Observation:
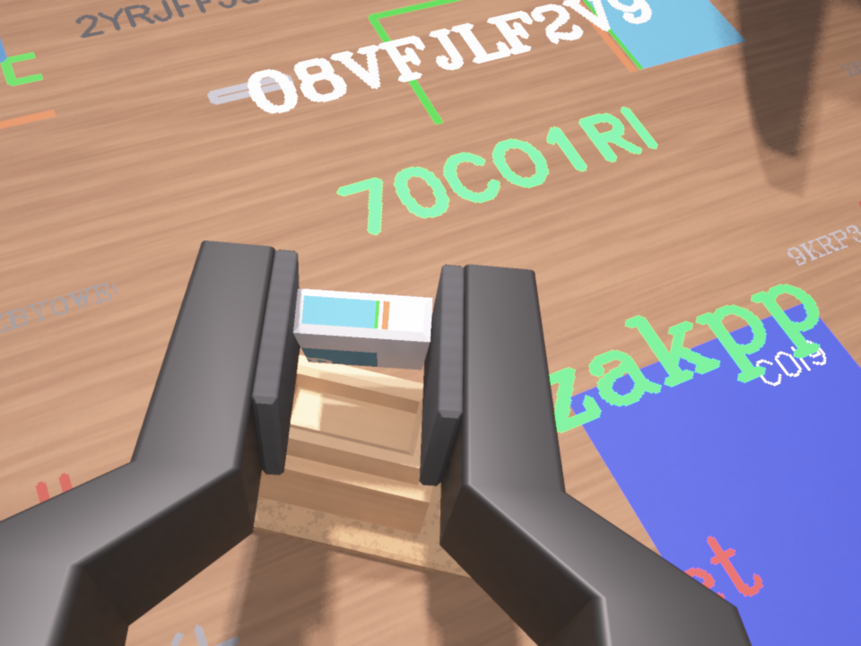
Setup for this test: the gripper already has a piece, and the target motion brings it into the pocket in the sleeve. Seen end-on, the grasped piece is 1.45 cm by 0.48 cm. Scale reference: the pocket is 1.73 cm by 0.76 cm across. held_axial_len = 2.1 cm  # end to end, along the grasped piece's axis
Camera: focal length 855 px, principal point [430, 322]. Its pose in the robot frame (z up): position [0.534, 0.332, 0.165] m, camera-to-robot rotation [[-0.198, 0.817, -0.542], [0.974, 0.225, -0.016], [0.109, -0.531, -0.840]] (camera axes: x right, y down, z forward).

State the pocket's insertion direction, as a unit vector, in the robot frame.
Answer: [0.00, 0.00, -1.00]

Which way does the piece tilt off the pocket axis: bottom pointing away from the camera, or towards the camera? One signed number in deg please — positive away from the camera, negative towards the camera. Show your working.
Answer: If it were straight, the piece would be seen about 30° from end-on
It's seen about 11° from end-on
Its top leans 30 - 11 = 19° towards the camera, so its bottom points away from the camera
So: 19

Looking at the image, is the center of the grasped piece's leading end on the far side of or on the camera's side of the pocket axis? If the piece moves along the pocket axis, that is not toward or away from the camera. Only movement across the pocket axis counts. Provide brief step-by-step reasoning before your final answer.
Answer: Bottom at [366, 349], pocket at [351, 408]
Gap along the axis ≈ 8.6 mm
Pushed straight in, it lands at [363, 380]
Its miss has a component of 28.7 px away from the camera
Scale that way ≈ 6.56 px/mm
Offset = 28.7 / 6.56 = 4.4 mm
So: Far side

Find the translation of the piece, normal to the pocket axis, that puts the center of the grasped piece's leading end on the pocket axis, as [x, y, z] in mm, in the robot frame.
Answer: [4.5, -0.6, 0.0]

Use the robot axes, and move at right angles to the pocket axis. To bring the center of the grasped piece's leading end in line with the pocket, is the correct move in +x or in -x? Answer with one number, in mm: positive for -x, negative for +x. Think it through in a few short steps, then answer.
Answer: Move right ≈ -1.3 mm, along [-0.17, 0.99, 0.00]
Move away from the camera ≈ -4.4 mm, along [-0.99, -0.17, 0.00]
x: -1.3 × -0.17 + -4.4 × -0.99 = 4.6 mm
So: -4.6

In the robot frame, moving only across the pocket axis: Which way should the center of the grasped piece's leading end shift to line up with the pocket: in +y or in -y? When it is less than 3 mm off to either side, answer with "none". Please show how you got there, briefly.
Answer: Move right ≈ -1.3 mm, along [-0.17, 0.99, 0.00]
Move away from the camera ≈ -4.4 mm, along [-0.99, -0.17, 0.00]
y: -1.3 × 0.99 + -4.4 × -0.17 = -0.5 mm
So: none

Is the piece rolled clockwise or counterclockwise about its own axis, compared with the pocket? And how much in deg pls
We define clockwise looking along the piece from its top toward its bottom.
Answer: 10 degrees counterclockwise

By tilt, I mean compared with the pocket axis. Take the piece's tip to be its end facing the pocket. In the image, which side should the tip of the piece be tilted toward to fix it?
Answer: Left
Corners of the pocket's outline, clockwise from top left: [297, 370], [420, 398], [408, 448], [281, 418]
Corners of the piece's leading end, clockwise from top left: [318, 333], [417, 340], [415, 364], [316, 357]
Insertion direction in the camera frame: [-0.11, 0.53, 0.84]
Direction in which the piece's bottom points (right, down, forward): [-0.05, 0.21, 0.98]
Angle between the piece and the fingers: 70 degrees
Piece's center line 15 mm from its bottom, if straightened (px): [372, 282]
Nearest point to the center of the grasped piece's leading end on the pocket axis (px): [353, 378]
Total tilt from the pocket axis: 20 degrees
